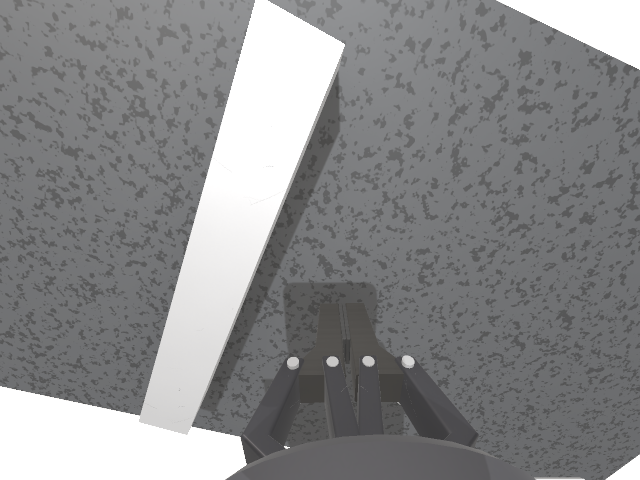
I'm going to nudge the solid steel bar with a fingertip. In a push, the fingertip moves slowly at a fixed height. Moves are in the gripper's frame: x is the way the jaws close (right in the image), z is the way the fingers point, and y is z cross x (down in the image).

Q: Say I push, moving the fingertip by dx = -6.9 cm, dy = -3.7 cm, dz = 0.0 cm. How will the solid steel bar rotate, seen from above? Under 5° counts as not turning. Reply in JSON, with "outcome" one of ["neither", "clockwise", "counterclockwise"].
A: {"outcome": "counterclockwise"}

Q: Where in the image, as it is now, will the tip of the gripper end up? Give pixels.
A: (202, 255)
